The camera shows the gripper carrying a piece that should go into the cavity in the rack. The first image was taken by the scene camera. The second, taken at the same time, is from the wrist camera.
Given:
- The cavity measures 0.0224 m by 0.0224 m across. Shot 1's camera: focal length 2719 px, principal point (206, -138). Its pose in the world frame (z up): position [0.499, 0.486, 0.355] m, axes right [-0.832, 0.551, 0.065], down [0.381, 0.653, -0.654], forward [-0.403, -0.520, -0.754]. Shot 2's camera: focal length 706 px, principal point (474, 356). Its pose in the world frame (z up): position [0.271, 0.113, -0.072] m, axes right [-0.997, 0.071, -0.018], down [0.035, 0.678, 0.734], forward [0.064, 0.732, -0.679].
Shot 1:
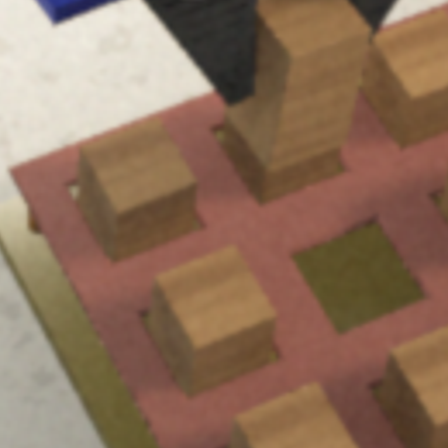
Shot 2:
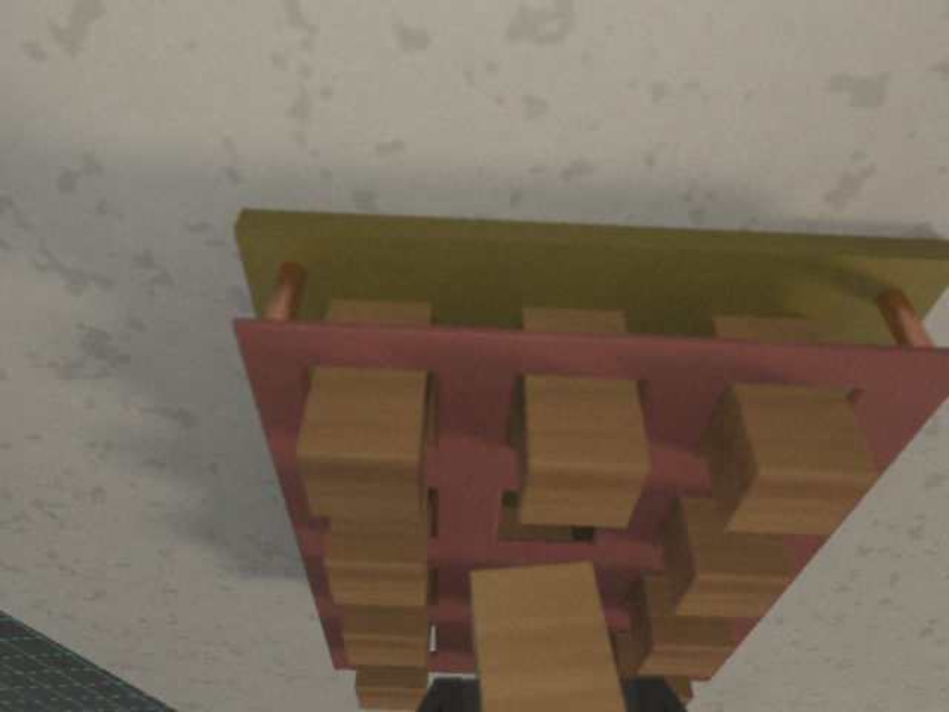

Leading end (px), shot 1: (284, 128)
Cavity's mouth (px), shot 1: (358, 274)
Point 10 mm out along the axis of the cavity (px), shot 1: (363, 249)
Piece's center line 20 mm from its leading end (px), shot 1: (296, 64)
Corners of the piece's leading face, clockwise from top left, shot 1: (223, 111), (298, 84), (345, 145), (269, 173)
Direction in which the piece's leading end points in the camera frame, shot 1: [-0.11, 0.74, 0.67]
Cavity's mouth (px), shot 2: (549, 521)
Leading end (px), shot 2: (528, 595)
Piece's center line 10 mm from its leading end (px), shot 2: (537, 654)
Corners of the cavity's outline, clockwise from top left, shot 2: (502, 492), (608, 496), (591, 547), (495, 543)
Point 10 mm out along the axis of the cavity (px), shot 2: (552, 563)
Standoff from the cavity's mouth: 0.028 m
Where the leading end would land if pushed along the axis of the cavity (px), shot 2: (523, 456)
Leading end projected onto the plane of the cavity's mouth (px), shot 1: (273, 201)

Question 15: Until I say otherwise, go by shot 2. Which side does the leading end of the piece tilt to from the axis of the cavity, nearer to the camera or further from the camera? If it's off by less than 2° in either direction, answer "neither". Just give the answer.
Further

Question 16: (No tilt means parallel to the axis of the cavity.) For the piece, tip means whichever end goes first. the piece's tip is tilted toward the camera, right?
no

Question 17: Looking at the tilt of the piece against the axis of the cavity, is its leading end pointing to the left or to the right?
Left

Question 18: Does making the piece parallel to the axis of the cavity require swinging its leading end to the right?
Yes

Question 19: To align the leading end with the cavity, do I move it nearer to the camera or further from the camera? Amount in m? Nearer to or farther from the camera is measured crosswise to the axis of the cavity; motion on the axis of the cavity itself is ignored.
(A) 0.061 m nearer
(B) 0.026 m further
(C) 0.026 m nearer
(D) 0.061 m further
B

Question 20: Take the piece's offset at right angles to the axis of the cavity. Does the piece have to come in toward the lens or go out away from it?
out

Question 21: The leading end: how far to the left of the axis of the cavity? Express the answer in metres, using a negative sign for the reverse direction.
0.005

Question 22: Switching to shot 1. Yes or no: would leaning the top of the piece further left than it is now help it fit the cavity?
yes
